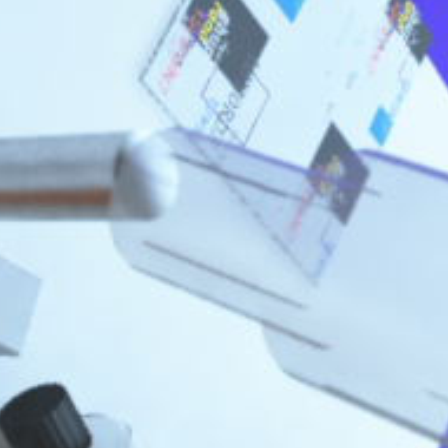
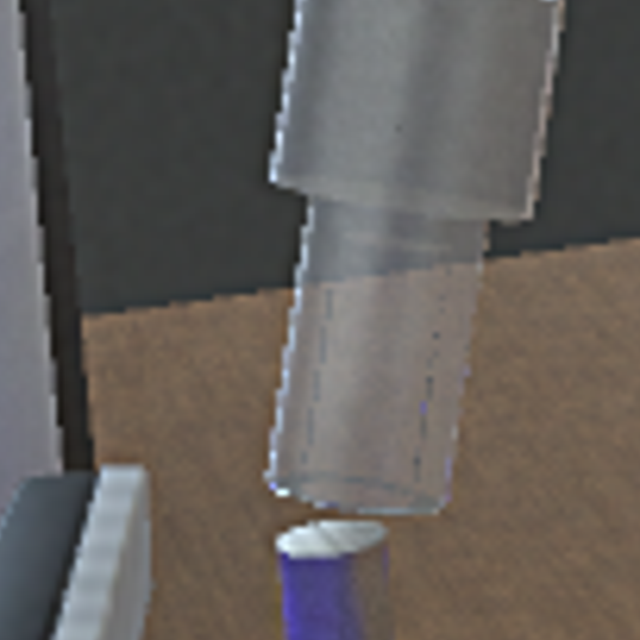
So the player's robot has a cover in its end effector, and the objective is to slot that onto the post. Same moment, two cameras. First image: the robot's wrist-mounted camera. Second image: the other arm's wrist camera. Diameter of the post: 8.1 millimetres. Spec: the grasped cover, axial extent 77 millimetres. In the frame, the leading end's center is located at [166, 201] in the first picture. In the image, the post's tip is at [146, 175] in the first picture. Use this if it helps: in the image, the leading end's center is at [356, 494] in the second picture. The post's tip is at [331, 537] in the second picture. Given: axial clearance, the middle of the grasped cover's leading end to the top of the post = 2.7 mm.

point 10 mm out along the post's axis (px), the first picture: [227, 173]
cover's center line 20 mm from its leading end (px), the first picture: [327, 263]
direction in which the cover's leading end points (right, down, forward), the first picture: [-0.74, -0.38, 0.56]
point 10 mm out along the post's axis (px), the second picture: [319, 405]
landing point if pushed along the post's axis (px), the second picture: [359, 530]
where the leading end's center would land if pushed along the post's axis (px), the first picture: [144, 202]

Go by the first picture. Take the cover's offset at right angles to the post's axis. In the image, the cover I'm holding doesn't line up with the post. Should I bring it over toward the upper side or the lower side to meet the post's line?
upper

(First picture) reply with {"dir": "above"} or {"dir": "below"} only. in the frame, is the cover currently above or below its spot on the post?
{"dir": "below"}

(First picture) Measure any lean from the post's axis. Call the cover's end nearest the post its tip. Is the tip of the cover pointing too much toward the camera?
No

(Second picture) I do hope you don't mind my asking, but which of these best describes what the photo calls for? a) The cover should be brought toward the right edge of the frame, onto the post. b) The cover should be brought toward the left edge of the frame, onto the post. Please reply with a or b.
b

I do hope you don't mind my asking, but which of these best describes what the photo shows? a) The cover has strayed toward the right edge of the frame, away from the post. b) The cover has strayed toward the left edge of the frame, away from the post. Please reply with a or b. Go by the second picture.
a

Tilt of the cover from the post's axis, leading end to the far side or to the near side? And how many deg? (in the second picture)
6° to the near side

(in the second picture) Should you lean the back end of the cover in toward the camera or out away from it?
toward
